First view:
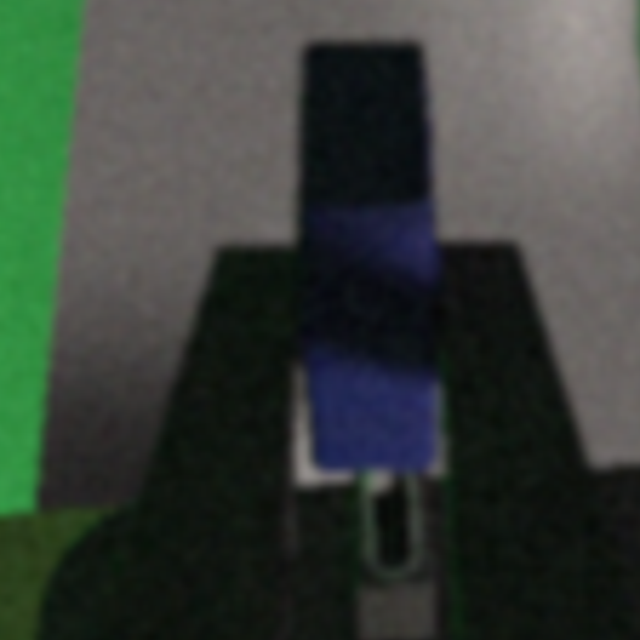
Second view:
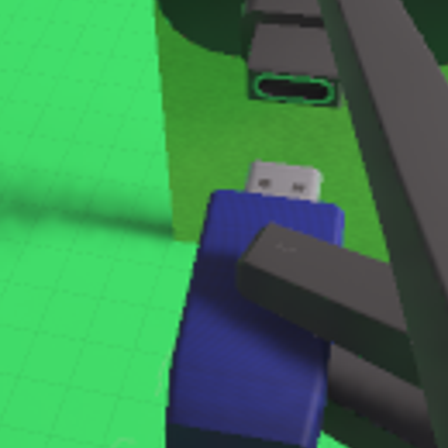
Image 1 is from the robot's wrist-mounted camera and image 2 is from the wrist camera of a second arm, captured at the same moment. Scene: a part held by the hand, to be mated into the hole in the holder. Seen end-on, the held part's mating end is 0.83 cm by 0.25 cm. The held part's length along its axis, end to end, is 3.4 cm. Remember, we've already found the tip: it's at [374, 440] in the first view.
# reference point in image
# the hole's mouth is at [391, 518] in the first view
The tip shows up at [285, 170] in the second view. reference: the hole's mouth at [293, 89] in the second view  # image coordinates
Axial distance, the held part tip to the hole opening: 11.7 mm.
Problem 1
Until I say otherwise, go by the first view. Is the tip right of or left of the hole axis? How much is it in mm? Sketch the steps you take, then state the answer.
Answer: Tip at [374, 440], hole at [391, 518]
Gap along the axis ≈ 11.7 mm
Pushed straight in, it lands at [375, 525]
Its miss has a component of 16.4 px left
Scale that way ≈ 13.48 px/mm
Offset = 16.4 / 13.48 = 1.2 mm
=> 1.2 mm left
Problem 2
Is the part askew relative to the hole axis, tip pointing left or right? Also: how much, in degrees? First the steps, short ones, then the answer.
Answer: Tip at [374, 440]
30 mm back along its center line: [364, 160]
If it were straight, that would be at [371, 160]
The difference has a component of 6.5 px left
At about 17.25 px/mm, that's 6.5 / 17.25 = 0.4 mm
Its tail end leans asin(0.4 / 30) = 1° that way, so its tip points right
=> 1 degree right
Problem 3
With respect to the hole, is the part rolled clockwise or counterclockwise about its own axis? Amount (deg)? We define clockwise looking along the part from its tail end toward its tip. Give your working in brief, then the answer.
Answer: Across its tip, its midline runs from [356, 440] to [392, 439]
Matched to the hole, that would run from [356, 441] to [392, 439]
So it's rolled about 2° clockwise
=> 2 degrees clockwise
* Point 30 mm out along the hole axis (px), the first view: [391, 274]
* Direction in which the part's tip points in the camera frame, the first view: [-0.05, 0.68, 0.73]
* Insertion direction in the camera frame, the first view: [-0.06, 0.68, 0.73]
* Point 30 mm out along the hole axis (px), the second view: [255, 300]
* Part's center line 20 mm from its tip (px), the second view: [258, 325]
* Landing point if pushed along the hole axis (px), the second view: [298, 96]
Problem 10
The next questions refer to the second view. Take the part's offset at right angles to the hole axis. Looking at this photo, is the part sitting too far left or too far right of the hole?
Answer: It's sitting too far right.
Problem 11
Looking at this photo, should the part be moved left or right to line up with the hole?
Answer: It should be moved left.
